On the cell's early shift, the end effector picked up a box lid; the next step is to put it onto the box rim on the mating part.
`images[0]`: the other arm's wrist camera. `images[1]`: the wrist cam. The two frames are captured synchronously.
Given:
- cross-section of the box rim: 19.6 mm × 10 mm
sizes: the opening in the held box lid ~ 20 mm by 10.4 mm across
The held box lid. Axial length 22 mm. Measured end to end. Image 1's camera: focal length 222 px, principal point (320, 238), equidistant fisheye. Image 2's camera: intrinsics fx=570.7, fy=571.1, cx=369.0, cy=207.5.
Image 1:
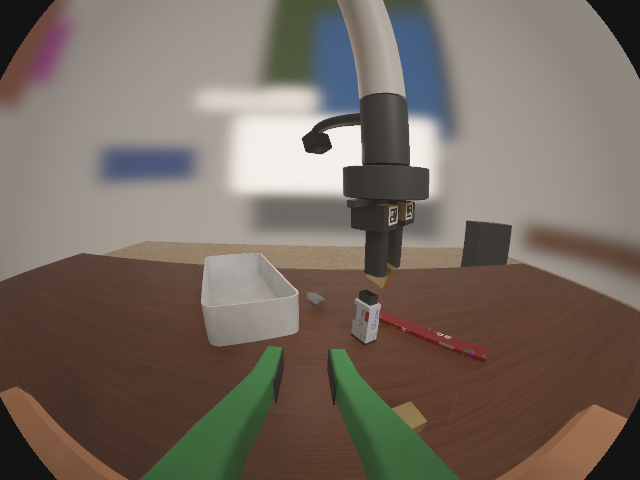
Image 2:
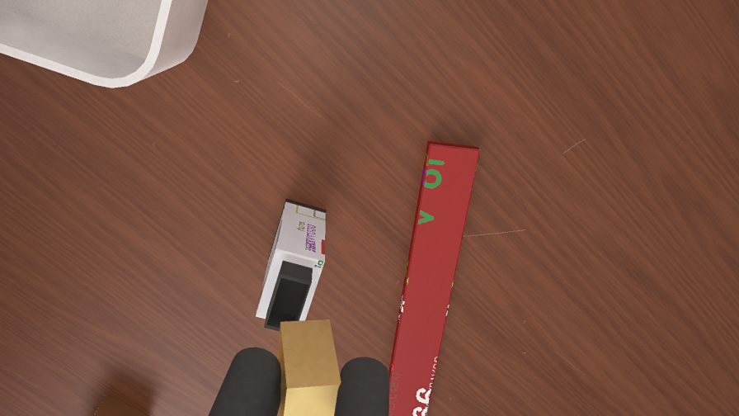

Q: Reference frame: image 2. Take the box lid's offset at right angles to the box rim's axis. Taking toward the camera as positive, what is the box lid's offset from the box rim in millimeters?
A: -5.8 mm

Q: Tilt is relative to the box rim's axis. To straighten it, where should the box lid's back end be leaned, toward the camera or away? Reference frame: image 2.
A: It should be leaned toward the camera.

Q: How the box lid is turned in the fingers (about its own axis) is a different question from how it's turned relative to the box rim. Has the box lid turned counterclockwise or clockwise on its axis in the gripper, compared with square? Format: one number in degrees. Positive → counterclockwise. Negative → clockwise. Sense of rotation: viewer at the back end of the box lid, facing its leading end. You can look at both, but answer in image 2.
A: -6

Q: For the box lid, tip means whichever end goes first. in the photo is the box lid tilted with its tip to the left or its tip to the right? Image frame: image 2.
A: left

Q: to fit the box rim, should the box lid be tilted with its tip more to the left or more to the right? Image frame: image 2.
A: right

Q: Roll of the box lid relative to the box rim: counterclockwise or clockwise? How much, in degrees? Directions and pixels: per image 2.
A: 12° counterclockwise

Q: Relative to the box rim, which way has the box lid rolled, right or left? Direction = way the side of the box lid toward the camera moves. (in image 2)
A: Left
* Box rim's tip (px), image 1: (368, 293)
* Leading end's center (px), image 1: (377, 281)
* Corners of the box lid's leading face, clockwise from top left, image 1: (365, 276), (372, 275), (388, 287), (382, 288)
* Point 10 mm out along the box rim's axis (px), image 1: (369, 284)
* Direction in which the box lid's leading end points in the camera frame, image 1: [-0.35, 0.89, 0.27]
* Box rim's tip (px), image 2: (287, 305)
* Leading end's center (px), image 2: (301, 346)
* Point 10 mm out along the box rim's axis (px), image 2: (285, 322)
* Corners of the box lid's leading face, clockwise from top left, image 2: (280, 321), (329, 318), (320, 369), (275, 372)
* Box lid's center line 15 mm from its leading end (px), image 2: (307, 390)
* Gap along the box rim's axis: 1.32 cm
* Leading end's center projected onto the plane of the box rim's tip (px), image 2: (303, 322)
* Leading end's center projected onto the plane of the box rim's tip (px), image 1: (376, 293)
